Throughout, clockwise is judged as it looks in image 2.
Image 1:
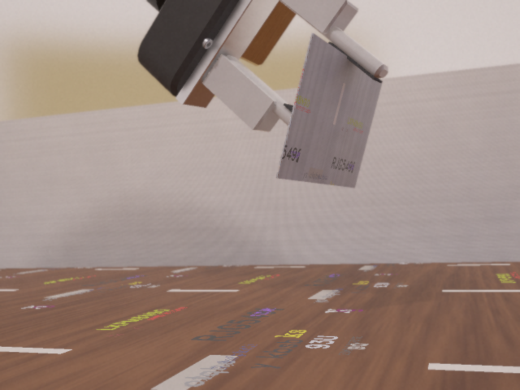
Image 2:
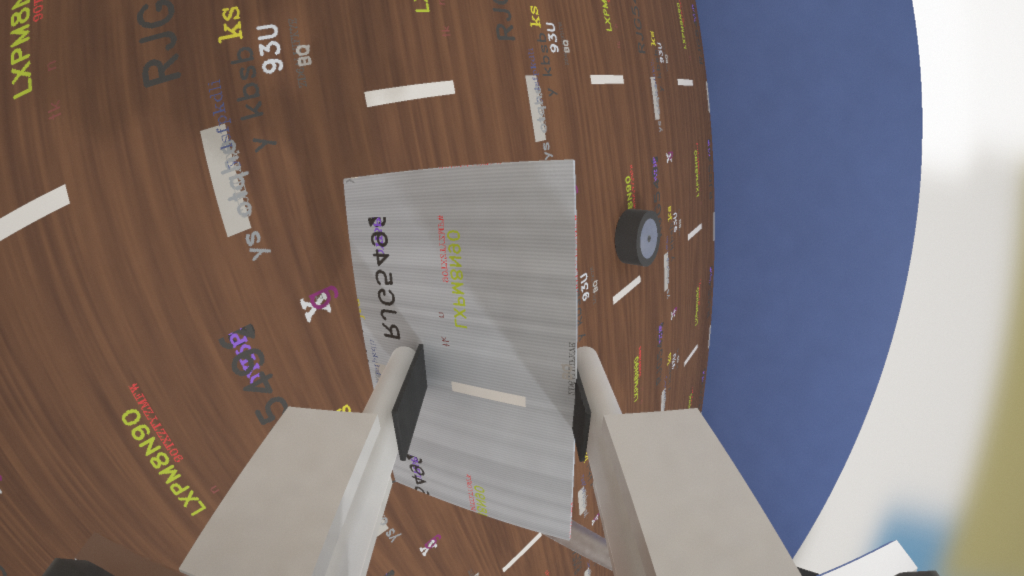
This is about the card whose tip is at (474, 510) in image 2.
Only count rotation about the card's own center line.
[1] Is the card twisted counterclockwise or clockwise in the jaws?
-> clockwise

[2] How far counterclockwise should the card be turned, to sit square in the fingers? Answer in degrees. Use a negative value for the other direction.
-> +27
